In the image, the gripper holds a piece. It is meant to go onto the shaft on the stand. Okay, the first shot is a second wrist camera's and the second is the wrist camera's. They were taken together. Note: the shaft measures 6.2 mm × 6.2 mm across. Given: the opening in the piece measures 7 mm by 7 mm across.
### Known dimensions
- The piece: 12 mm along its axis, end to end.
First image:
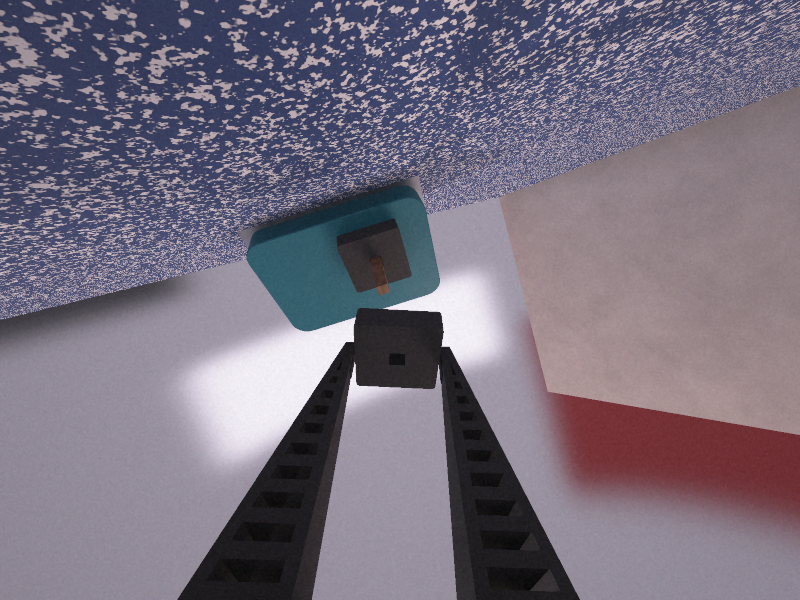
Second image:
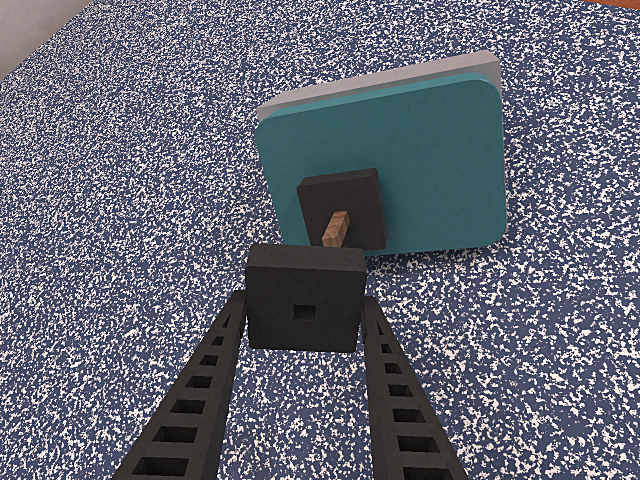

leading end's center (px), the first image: (398, 341)
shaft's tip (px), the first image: (383, 289)
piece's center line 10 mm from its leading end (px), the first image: (397, 356)
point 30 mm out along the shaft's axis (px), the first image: (392, 329)
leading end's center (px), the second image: (305, 288)
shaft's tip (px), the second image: (330, 244)
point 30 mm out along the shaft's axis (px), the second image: (313, 285)
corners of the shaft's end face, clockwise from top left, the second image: (321, 238), (336, 237), (339, 250), (325, 252)
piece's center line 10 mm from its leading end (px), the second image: (304, 309)
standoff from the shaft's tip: 35.5 mm
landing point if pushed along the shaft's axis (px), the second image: (326, 239)
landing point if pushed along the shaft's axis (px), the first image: (386, 292)
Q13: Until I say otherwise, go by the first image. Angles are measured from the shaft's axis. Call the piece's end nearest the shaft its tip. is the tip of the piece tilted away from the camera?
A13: yes
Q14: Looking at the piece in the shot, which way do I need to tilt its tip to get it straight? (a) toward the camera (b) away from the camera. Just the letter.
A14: a
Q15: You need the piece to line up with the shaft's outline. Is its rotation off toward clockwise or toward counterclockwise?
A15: It's off toward clockwise.
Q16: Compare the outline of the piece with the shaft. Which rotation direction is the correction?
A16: Counterclockwise
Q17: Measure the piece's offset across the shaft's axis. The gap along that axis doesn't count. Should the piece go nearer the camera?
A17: Yes
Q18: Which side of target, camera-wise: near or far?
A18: Far.
